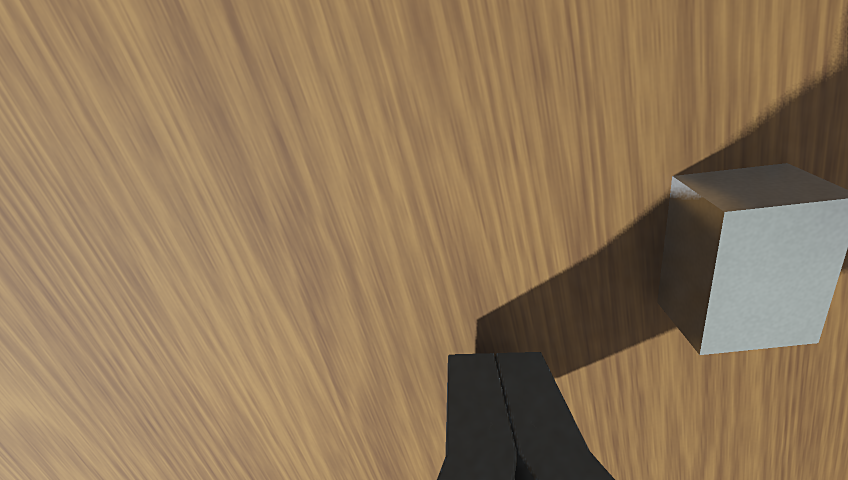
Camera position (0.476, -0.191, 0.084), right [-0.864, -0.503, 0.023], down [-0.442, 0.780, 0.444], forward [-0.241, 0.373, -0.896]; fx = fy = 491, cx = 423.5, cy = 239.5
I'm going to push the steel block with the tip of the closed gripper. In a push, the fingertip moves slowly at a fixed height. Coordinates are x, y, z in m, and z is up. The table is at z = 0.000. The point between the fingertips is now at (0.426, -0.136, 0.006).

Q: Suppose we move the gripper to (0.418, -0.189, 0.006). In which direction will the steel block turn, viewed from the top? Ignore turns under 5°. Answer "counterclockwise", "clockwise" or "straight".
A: clockwise
